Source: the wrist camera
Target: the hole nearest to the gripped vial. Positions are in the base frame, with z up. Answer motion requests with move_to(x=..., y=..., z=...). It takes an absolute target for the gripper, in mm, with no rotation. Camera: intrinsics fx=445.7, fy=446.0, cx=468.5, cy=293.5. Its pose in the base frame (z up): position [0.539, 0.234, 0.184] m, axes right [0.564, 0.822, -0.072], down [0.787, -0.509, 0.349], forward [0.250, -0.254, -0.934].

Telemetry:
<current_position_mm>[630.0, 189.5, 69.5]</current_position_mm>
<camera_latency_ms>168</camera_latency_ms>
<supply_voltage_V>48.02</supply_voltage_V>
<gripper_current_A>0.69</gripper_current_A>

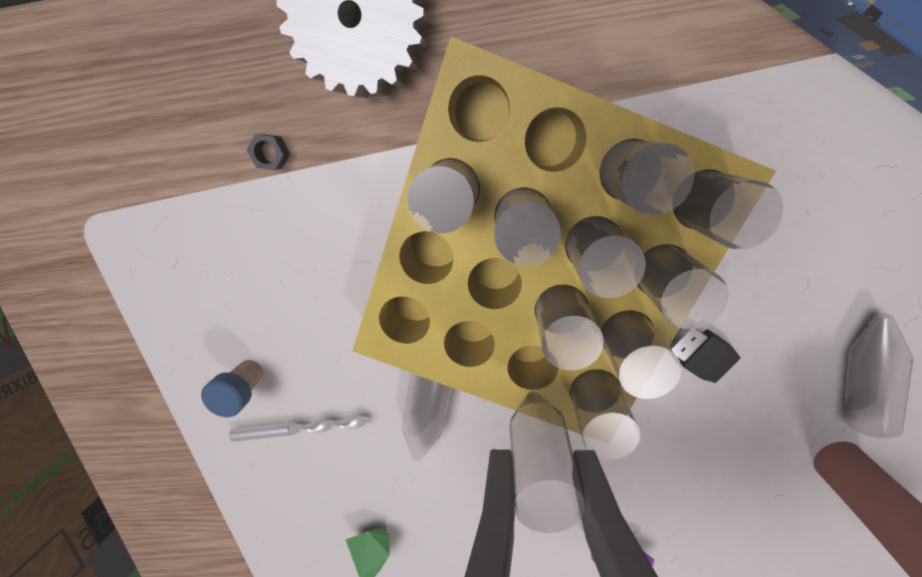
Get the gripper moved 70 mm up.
move_to(x=630.0, y=189.5, z=139.5)
